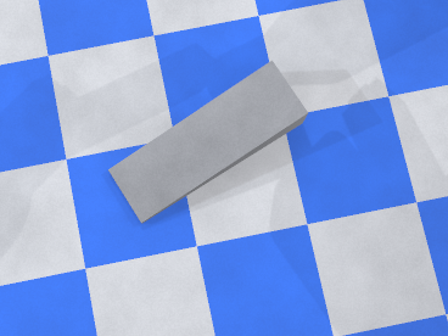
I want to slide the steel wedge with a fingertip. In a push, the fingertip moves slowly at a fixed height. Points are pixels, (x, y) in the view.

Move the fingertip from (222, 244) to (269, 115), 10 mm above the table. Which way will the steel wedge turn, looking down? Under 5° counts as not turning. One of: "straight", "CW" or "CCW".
CCW
